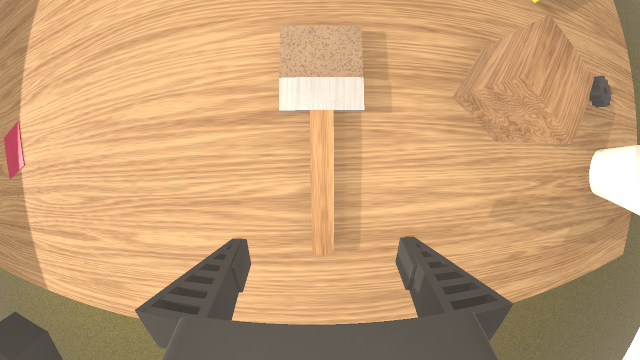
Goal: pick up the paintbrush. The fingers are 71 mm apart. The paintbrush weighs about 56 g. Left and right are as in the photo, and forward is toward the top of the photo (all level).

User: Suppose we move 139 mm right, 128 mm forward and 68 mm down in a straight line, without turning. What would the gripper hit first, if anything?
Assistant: The block
